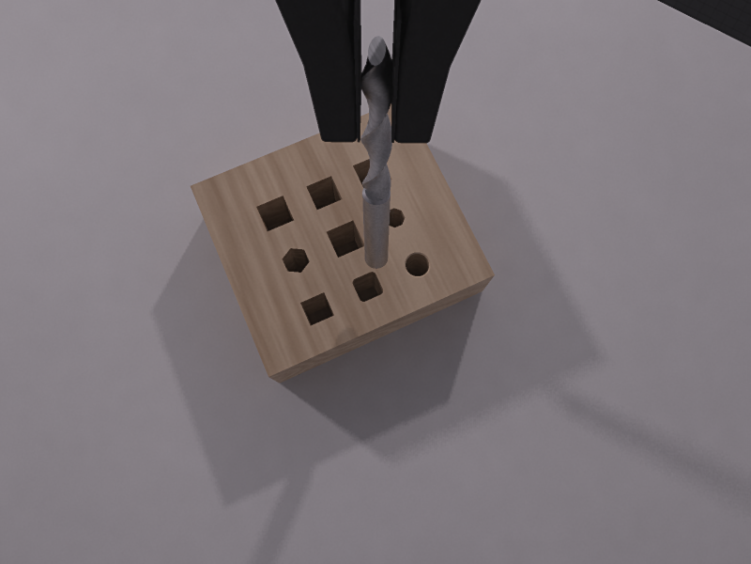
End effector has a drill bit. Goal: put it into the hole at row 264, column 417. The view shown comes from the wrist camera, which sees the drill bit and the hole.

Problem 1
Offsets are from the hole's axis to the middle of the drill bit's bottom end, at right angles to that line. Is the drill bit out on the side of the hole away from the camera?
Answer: No
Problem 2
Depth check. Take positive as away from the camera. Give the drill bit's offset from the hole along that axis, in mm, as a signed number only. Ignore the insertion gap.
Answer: -5
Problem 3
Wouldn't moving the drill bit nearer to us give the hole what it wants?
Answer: No
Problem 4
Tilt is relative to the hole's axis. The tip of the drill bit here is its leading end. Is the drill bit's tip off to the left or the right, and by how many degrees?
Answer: The right, 2°
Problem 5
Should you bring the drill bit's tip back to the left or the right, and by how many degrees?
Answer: The left, 2°
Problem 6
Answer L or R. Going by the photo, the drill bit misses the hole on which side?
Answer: L
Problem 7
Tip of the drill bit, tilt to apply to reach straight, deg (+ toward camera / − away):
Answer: -10°
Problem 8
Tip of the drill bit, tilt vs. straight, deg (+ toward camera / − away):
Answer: 10°
